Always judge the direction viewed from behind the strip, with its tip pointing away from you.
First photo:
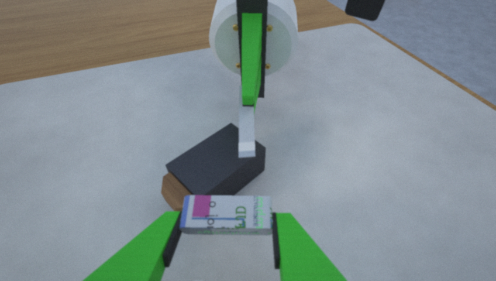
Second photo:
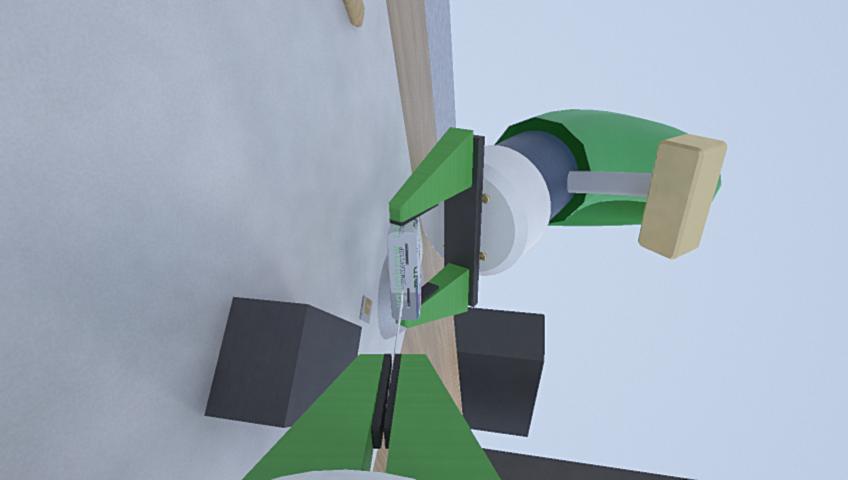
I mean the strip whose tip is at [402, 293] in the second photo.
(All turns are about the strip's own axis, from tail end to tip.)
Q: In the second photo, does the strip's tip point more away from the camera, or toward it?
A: away
